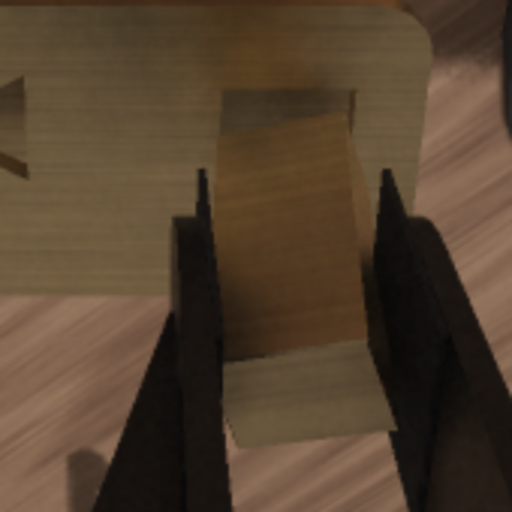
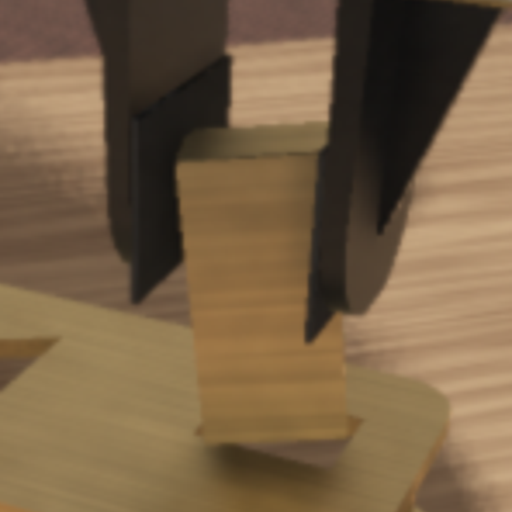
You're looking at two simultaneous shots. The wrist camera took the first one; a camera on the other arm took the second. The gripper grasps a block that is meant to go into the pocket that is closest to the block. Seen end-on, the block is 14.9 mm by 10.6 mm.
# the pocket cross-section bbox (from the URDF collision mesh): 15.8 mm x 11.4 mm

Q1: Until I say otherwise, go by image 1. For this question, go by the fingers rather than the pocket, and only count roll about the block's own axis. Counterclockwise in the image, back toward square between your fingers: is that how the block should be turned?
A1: No
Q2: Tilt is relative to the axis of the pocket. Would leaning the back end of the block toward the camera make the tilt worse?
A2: Yes
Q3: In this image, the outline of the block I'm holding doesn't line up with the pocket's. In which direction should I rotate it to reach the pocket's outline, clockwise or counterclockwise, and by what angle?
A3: Clockwise, 20°.
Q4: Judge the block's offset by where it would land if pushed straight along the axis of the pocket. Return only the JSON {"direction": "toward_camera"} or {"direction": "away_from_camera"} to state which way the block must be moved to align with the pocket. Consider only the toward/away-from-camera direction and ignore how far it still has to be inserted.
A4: {"direction": "toward_camera"}
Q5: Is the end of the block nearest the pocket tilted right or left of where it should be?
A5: right
